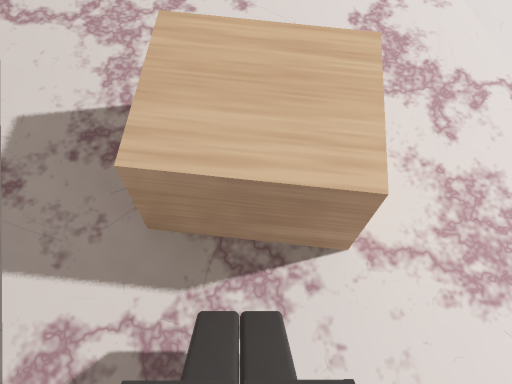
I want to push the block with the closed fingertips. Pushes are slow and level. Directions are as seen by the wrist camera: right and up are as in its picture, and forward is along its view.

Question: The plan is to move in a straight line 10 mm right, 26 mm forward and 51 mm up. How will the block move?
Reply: It slides, and turns counterclockwise by about 5° (seen from above).

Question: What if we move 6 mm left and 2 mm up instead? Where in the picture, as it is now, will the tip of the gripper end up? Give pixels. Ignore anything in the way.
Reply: (219, 339)

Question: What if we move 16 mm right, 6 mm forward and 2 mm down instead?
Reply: (289, 346)

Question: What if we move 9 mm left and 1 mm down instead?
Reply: (209, 351)

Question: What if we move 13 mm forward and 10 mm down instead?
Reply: (240, 362)
